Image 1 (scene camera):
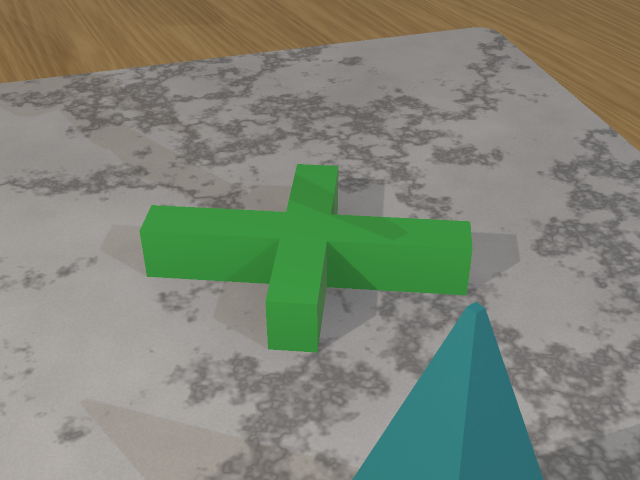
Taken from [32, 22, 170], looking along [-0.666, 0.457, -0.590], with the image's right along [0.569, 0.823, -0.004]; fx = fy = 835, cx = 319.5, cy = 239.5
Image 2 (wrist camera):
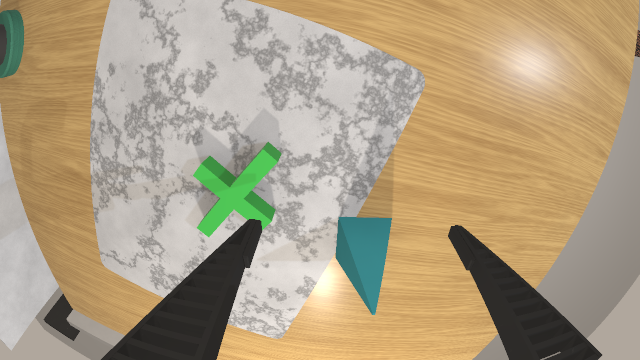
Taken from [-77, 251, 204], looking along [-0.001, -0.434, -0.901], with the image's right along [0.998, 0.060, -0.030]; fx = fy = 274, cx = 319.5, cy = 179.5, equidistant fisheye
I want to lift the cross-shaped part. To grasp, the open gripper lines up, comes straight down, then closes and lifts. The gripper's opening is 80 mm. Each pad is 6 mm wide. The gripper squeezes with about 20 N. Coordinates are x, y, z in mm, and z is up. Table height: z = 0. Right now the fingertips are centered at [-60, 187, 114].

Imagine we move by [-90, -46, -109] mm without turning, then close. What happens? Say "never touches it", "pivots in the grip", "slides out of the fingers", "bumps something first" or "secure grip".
secure grip

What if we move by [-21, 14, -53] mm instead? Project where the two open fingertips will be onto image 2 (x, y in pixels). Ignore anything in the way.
[245, 148] and [386, 153]
